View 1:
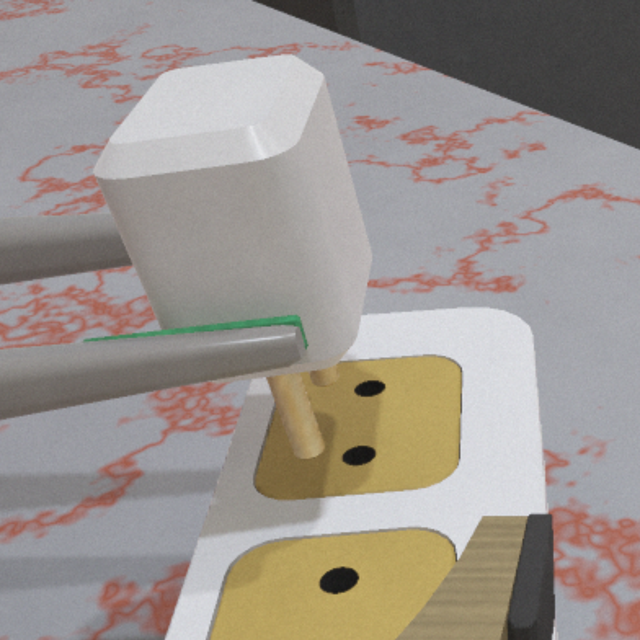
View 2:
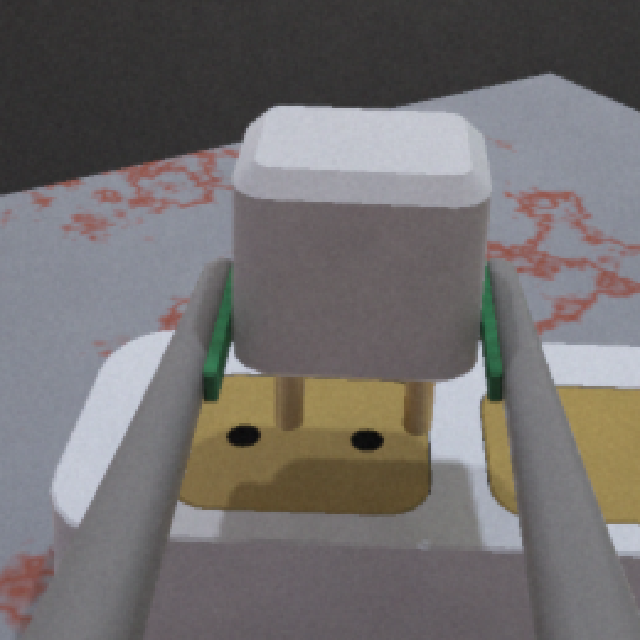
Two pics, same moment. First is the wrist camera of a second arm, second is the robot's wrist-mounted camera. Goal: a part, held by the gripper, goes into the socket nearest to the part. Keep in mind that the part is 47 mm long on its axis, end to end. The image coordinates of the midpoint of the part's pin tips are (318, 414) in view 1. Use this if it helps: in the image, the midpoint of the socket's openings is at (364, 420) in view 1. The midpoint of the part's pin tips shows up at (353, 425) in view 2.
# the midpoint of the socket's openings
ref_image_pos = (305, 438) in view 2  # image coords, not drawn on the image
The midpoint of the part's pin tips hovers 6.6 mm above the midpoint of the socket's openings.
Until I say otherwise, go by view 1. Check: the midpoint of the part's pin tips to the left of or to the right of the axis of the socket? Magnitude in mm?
6.5 mm left
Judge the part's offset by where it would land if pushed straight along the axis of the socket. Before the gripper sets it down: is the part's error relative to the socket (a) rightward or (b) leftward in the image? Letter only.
b
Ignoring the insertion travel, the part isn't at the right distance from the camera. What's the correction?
Move it farther from the camera.
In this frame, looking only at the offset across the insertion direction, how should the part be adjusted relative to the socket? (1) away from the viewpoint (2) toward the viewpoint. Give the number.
1
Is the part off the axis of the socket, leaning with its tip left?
no
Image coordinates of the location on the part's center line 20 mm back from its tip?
(278, 296)
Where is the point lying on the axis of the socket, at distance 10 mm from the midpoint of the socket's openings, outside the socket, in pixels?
(353, 367)
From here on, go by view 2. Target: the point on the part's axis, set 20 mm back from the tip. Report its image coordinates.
(357, 311)
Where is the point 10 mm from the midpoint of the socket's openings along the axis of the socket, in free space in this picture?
(306, 381)
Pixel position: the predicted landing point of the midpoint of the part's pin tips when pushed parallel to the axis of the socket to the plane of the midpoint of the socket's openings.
(351, 462)
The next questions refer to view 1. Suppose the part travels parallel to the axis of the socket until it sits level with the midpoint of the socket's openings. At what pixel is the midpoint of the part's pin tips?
(327, 450)
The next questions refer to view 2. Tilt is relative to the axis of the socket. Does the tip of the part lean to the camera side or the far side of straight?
It leans to the far side, by 4°.
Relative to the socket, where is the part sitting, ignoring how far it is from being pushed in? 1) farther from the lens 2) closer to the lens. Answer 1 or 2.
2
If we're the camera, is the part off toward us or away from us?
toward us
